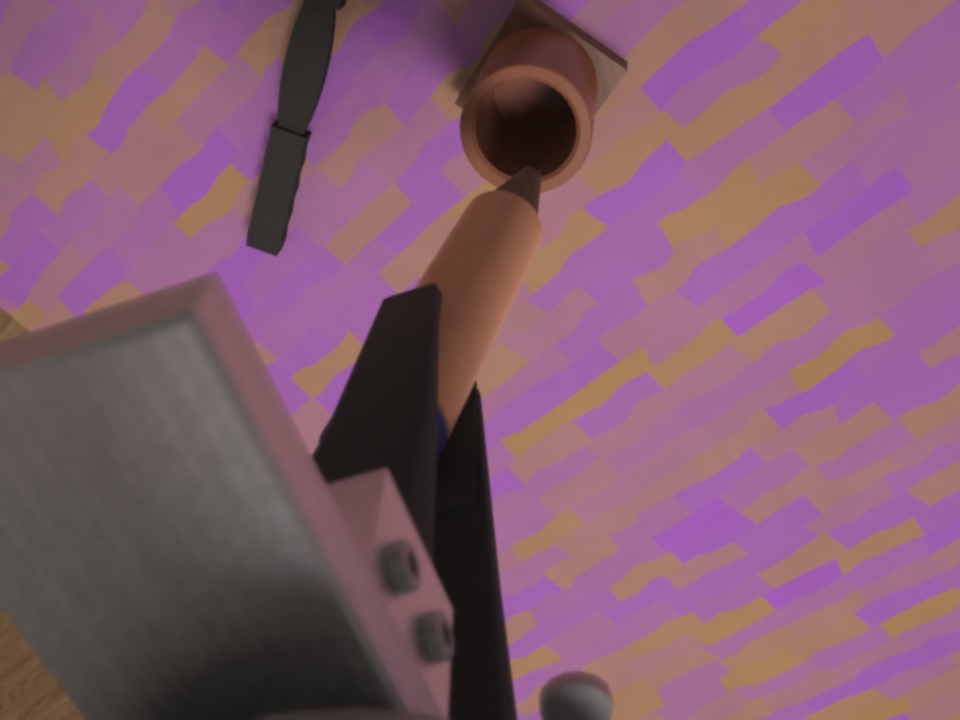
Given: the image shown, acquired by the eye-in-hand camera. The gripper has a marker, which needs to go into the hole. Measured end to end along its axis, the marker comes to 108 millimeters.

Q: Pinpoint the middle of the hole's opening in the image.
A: (525, 131)
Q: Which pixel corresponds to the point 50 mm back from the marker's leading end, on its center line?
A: (480, 266)
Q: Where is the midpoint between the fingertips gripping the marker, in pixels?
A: (433, 345)
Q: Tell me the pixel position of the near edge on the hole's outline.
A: (538, 82)
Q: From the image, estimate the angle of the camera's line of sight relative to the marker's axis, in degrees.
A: 26°
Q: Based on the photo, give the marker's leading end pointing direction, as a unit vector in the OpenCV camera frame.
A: [0.26, -0.55, 0.79]
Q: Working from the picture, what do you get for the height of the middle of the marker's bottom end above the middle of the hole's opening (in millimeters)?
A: 11.3 mm
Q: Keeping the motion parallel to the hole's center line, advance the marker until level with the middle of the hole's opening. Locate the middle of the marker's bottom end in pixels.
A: (542, 145)
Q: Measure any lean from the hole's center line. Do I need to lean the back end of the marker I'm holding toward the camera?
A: Yes.
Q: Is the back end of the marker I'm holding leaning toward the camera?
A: No.
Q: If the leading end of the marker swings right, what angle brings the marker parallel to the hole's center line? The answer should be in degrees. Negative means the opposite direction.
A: -7
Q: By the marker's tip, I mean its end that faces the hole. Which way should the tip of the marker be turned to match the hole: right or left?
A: Left
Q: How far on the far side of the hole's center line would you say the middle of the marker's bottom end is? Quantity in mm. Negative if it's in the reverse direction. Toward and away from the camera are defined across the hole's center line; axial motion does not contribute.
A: 2.1
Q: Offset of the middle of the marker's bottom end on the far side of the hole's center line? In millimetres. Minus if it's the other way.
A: 2.1
